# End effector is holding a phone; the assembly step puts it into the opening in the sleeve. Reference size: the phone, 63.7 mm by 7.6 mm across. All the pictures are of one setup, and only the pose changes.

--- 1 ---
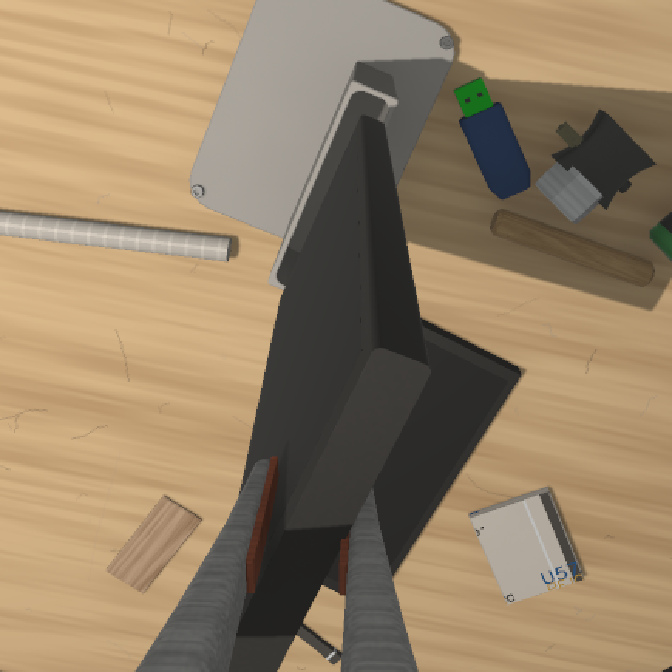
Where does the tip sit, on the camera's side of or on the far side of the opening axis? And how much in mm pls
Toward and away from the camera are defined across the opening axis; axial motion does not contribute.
Far side, 2 mm

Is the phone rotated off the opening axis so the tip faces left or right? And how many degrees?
Left, 2 degrees

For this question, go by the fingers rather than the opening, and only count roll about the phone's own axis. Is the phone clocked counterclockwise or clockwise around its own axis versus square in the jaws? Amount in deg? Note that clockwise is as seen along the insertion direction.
Clockwise, 24 degrees

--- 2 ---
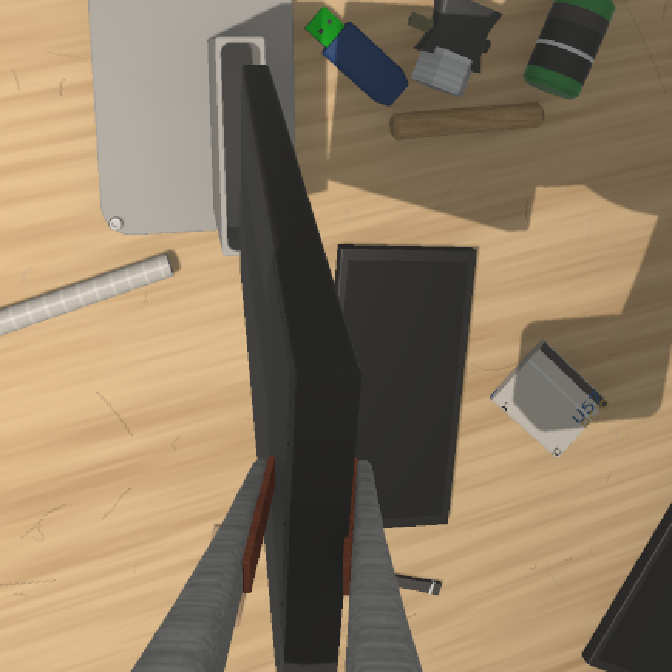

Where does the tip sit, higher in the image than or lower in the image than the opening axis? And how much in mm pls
Lower, 3 mm

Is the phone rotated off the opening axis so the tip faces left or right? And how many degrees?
Right, 2 degrees

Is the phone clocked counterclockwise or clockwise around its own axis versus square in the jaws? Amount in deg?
Clockwise, 4 degrees

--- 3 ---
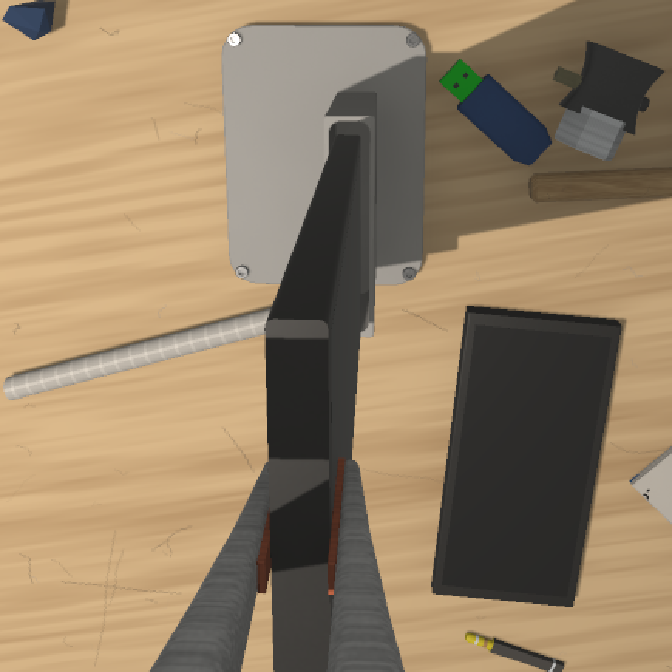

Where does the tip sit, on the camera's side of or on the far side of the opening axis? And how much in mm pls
0 mm

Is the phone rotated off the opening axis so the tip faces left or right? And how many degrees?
0 degrees

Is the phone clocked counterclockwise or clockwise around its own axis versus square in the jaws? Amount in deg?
0 degrees

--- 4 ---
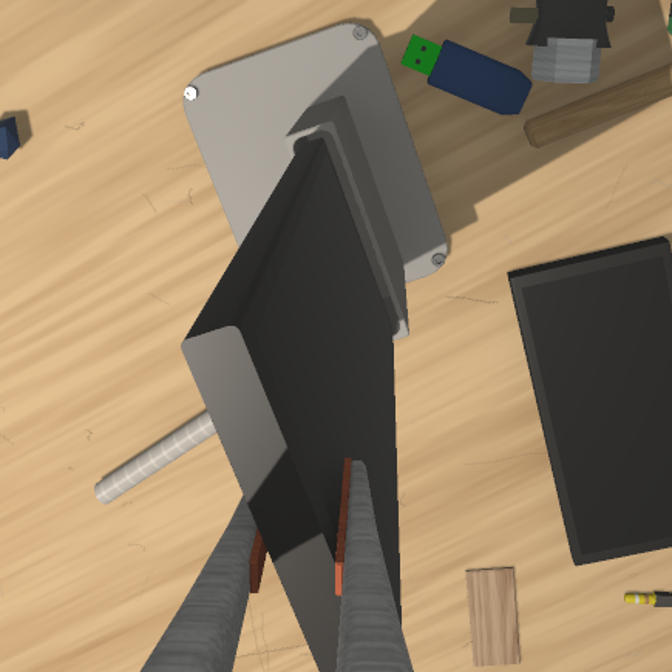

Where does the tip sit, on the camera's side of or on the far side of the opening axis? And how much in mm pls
Camera's side, 1 mm

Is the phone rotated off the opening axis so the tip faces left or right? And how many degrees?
0 degrees

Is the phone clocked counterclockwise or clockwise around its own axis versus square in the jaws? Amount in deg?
Counterclockwise, 19 degrees

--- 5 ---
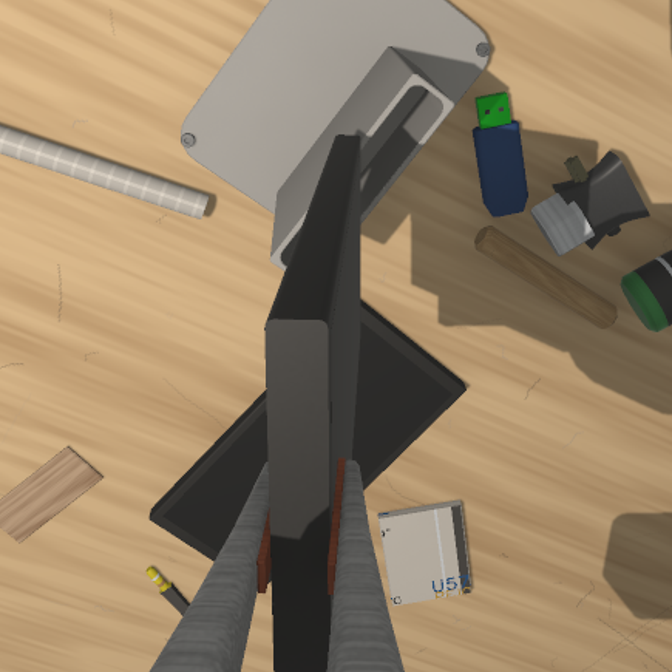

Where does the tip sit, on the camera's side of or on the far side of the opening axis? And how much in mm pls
Far side, 15 mm

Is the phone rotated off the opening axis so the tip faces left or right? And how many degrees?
Right, 5 degrees

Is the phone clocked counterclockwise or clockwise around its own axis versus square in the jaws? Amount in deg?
0 degrees
